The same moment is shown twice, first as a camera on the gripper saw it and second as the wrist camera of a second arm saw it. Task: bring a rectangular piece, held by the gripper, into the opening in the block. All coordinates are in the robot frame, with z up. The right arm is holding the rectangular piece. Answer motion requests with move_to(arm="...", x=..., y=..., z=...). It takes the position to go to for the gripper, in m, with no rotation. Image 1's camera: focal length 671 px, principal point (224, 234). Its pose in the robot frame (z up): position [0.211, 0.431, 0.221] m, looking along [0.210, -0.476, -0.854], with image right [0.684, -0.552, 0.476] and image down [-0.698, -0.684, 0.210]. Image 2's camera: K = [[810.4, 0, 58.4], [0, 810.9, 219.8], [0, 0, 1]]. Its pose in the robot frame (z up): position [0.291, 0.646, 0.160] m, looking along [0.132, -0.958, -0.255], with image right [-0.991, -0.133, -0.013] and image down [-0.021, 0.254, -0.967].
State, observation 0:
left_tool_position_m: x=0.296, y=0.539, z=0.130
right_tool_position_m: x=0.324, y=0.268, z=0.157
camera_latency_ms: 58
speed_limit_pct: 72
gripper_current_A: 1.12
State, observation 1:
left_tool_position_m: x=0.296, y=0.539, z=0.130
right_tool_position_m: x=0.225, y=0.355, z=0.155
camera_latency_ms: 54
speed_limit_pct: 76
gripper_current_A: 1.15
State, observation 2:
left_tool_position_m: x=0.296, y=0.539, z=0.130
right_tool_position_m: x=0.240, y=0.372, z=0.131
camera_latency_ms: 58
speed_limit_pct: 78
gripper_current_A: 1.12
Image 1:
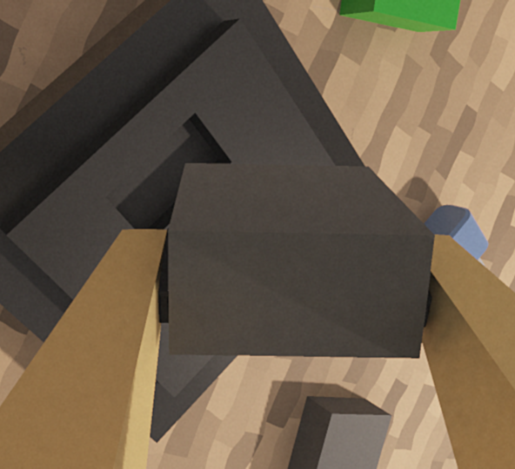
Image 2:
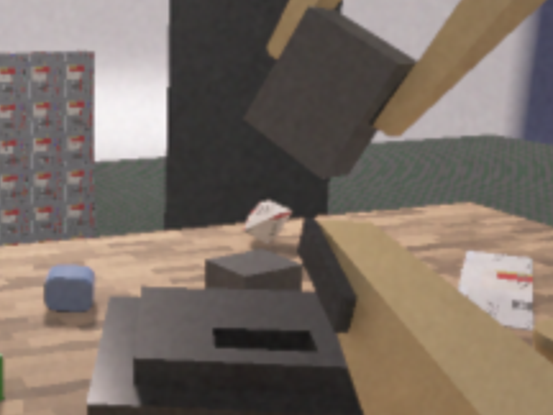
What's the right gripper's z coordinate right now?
0.131
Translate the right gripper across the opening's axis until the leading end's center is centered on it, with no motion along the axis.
move_to(arm="right", x=0.246, y=0.361, z=0.131)
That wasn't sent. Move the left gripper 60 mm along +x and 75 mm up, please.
move_to(arm="left", x=0.356, y=0.539, z=0.205)
